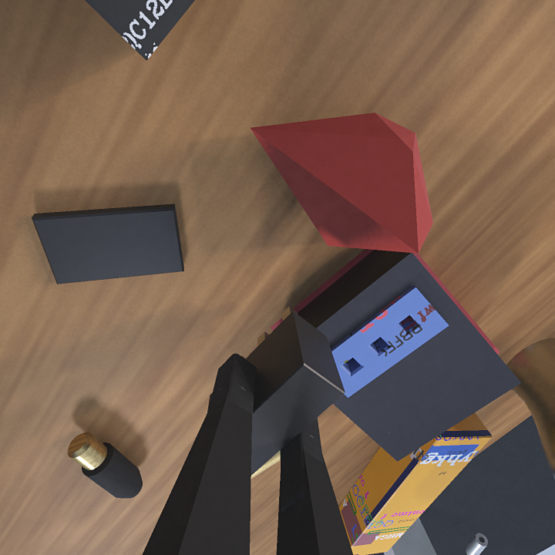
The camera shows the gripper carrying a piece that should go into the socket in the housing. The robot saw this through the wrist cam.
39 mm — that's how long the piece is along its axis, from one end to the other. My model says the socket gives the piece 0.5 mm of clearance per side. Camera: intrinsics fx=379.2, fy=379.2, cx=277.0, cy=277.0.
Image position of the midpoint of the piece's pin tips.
(265, 337)
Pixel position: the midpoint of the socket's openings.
(379, 346)
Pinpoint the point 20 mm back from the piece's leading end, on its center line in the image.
(267, 376)
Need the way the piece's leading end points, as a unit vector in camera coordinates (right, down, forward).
[-0.06, -0.40, 0.92]
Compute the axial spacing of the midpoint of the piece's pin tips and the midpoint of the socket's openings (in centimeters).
0.15
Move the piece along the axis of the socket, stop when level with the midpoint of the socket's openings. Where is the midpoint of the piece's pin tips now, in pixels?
(265, 335)
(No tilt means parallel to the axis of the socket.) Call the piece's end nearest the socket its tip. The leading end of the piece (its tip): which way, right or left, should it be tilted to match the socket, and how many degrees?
Right, 2.1°
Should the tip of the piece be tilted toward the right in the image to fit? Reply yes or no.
yes
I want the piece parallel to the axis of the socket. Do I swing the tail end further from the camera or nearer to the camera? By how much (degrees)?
1.3° nearer
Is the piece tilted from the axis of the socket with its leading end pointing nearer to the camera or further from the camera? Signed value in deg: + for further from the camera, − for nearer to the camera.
-1.3
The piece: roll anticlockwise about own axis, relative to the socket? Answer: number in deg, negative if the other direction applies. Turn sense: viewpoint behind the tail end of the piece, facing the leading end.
5.6
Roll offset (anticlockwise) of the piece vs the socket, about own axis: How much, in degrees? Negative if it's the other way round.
5.6
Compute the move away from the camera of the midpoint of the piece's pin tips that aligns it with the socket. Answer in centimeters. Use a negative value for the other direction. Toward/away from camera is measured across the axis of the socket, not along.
1.40
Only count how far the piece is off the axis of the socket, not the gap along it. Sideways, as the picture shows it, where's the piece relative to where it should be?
Too far left
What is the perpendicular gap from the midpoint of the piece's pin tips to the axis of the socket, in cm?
3.90
